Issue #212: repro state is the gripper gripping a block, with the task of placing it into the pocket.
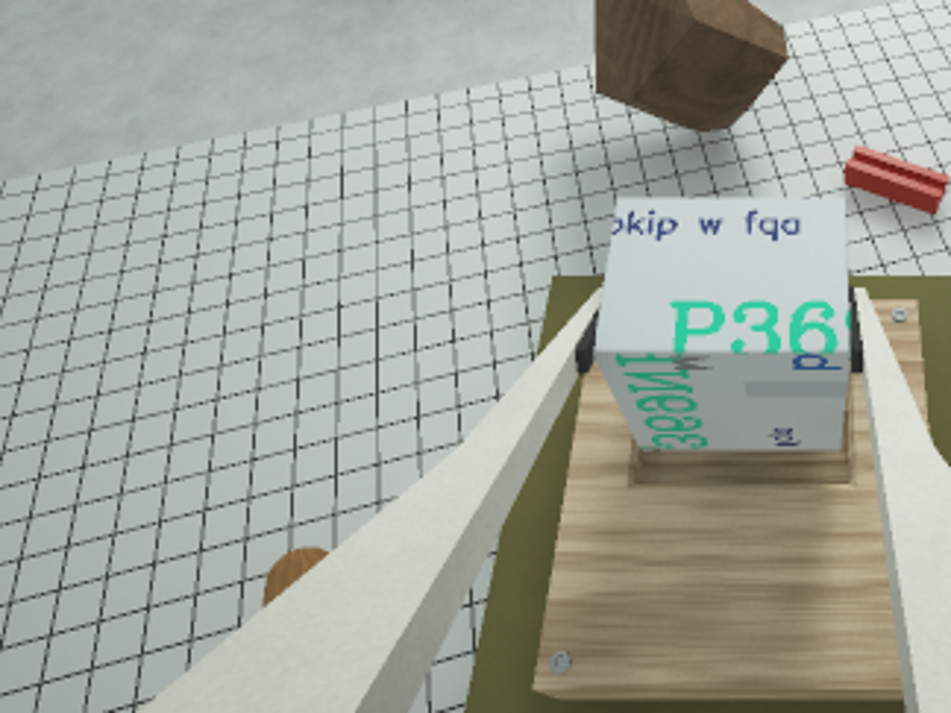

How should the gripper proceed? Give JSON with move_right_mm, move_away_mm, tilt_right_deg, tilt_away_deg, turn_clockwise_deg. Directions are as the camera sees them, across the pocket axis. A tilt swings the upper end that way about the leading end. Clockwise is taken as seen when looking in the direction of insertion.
{"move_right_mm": -0.5, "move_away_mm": -2.4, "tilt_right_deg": 0, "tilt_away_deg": 0, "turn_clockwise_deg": 0}
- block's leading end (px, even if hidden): (743,380)
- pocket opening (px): (744,403)
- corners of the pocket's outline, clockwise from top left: (650,331), (845,331), (850,482), (632,482)
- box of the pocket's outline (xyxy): [632, 331, 850, 482]
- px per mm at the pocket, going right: 3.8
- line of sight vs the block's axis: 25 degrees
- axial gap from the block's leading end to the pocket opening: 8.8 mm
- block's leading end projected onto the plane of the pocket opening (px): (745,394)
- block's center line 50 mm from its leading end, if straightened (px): (727,277)
